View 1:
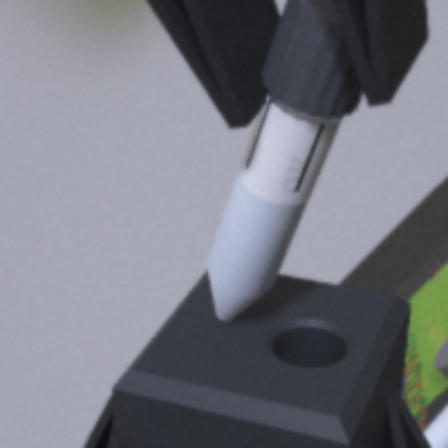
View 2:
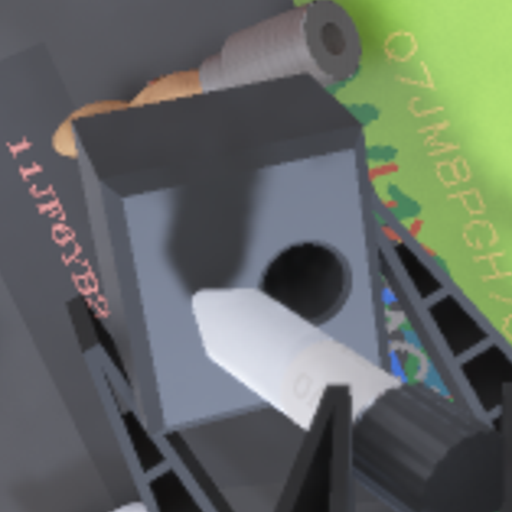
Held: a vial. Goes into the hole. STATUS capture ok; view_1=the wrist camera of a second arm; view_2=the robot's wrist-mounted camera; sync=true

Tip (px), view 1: [224, 315]
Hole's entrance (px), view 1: [309, 342]
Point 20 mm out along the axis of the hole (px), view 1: [315, 223]
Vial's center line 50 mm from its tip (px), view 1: [331, 34]
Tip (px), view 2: [200, 299]
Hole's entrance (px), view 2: [305, 285]
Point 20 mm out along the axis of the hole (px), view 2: [349, 346]
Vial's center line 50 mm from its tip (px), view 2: [442, 468]
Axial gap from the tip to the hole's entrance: 1 mm
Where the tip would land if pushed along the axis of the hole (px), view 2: [199, 298]
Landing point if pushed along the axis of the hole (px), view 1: [224, 318]

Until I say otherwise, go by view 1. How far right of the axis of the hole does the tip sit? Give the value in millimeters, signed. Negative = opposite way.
-13

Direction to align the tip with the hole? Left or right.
Right
